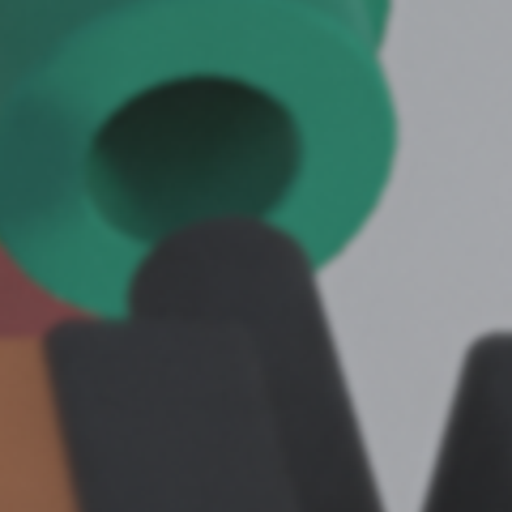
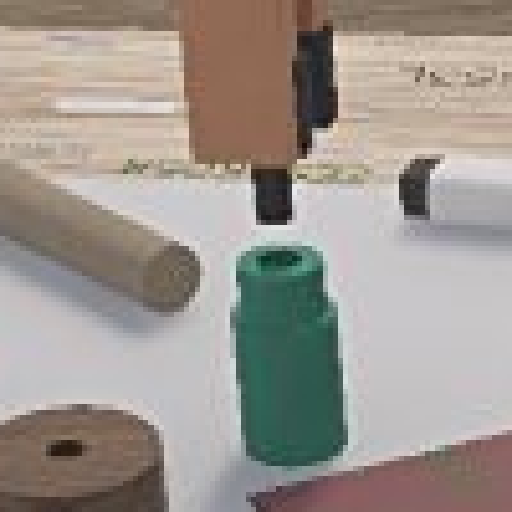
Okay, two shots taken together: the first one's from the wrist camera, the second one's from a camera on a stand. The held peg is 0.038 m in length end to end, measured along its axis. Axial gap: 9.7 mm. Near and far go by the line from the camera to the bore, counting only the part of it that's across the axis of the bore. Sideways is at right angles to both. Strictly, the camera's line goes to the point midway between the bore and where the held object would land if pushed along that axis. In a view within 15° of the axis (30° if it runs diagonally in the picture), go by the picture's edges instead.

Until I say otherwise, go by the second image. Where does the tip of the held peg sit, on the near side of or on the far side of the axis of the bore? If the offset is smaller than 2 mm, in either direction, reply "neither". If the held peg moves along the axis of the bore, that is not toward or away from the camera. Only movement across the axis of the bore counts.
neither
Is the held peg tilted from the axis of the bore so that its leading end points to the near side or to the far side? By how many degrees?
0 deg
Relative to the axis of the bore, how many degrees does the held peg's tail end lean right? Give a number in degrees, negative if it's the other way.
0
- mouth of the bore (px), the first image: [190, 166]
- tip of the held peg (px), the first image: [220, 292]
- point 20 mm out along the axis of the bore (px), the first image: [263, 438]
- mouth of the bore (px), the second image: [278, 259]
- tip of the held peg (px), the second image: [274, 218]
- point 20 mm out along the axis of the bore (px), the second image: [271, 173]
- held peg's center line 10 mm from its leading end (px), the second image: [271, 175]
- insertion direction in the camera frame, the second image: [0.13, 0.95, 0.30]
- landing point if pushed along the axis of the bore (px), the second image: [278, 259]
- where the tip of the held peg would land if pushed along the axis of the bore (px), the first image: [186, 166]
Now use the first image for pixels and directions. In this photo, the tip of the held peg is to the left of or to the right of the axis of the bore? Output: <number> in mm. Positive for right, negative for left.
-0.2
